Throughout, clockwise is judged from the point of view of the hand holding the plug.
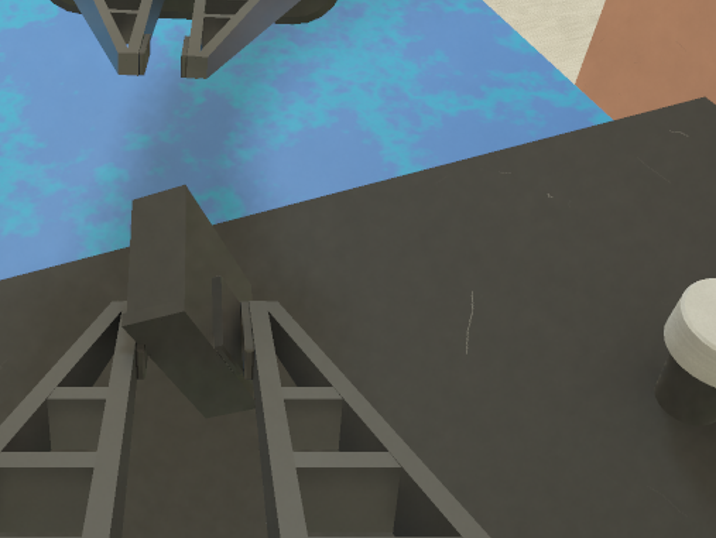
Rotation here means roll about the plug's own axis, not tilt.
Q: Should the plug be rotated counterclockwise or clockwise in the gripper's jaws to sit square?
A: Clockwise

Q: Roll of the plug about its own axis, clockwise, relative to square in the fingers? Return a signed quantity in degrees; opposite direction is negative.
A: -23

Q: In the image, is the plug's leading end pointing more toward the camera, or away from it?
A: Away
